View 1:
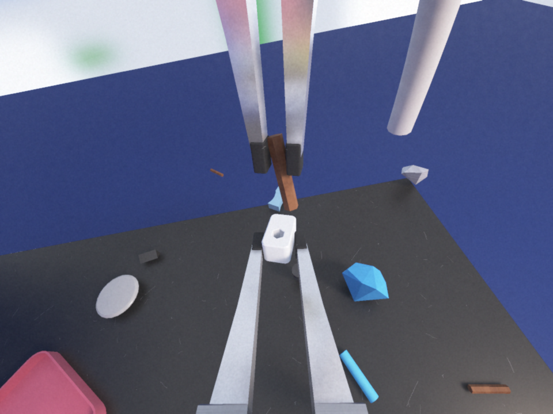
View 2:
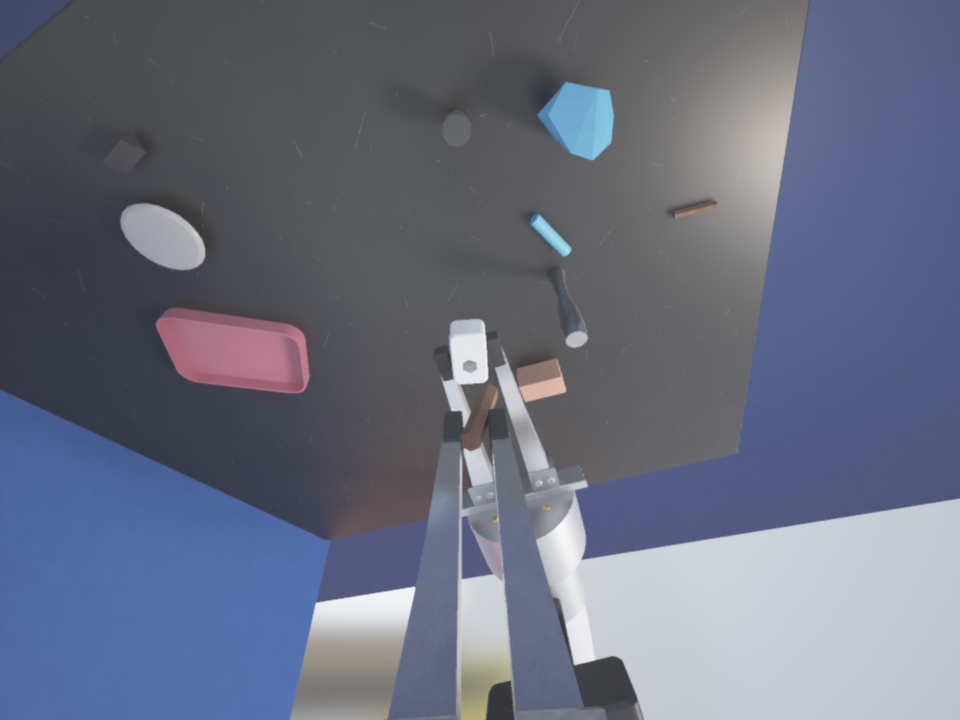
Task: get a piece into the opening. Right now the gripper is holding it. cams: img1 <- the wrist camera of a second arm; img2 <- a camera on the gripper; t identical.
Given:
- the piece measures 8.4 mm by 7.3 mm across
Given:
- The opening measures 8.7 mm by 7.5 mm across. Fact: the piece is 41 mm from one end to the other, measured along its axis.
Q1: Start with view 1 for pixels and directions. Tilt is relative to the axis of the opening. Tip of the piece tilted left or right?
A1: Right
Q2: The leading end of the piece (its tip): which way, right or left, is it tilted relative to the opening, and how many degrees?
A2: Right, 10°
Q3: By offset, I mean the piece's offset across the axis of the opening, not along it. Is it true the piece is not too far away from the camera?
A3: Yes
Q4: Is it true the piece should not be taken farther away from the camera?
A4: No
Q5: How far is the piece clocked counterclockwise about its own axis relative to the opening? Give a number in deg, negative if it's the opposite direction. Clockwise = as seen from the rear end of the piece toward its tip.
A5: -1
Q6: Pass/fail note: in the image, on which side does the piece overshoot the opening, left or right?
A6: Right
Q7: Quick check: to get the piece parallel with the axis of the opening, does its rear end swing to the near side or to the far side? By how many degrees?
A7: 14° to the near side
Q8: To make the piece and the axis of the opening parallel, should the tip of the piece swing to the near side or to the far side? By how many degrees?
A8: 14° to the far side
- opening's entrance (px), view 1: (278, 233)
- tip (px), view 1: (291, 207)
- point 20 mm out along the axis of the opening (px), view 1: (276, 210)
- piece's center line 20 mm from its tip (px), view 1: (283, 175)
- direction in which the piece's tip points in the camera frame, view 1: [0.24, 0.87, 0.42]
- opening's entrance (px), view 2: (469, 366)
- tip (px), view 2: (489, 391)
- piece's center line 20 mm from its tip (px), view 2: (481, 413)
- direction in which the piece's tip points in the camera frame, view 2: [0.20, -0.37, 0.91]
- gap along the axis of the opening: 22.9 mm
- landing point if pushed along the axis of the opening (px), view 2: (487, 365)
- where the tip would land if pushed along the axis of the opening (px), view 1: (292, 234)
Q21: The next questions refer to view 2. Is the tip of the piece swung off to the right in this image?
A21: Yes.
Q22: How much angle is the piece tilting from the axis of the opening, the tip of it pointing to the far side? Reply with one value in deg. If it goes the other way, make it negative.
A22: 11
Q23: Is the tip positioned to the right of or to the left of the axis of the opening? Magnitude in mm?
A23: 9.3 mm right
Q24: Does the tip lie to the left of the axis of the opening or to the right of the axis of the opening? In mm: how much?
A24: 9.3 mm right
